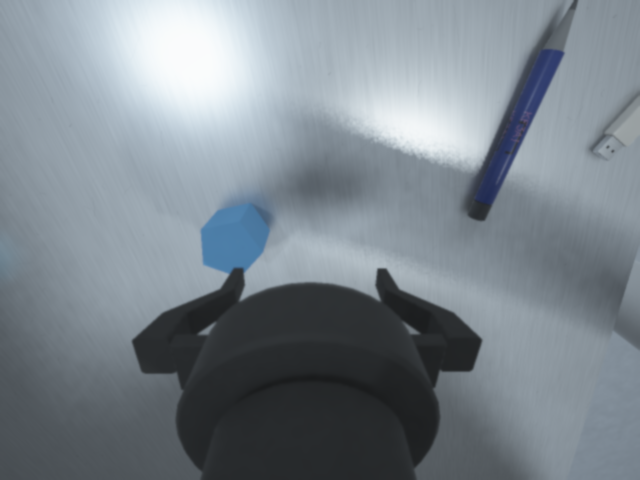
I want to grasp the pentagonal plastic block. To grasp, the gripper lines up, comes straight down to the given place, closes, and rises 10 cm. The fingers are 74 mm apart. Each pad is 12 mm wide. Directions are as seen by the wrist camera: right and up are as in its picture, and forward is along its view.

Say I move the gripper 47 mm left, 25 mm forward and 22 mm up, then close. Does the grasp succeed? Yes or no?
Yes
